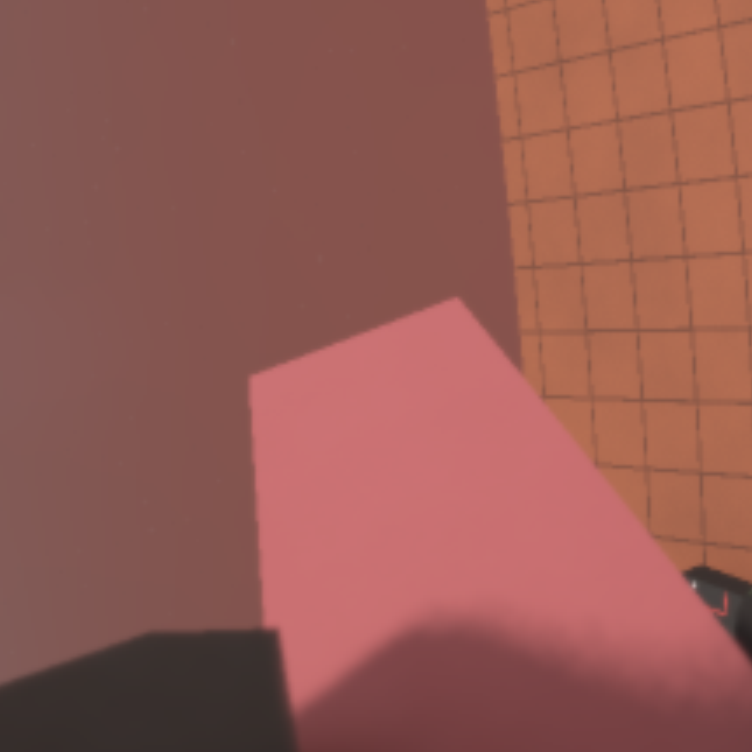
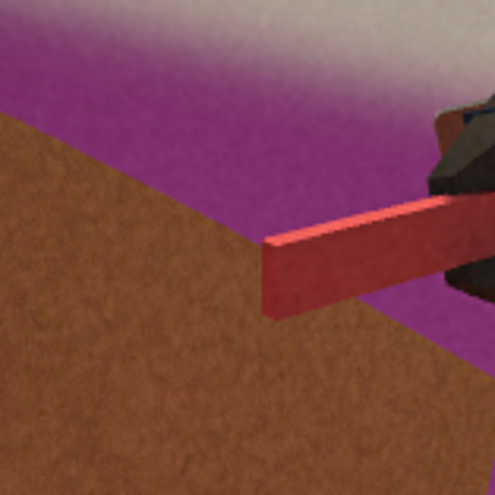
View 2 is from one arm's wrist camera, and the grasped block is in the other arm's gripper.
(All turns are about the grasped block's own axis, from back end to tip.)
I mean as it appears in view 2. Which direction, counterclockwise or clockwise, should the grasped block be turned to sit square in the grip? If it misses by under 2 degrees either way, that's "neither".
Counterclockwise
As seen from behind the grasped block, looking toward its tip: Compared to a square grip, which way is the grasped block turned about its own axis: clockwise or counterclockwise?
Counterclockwise
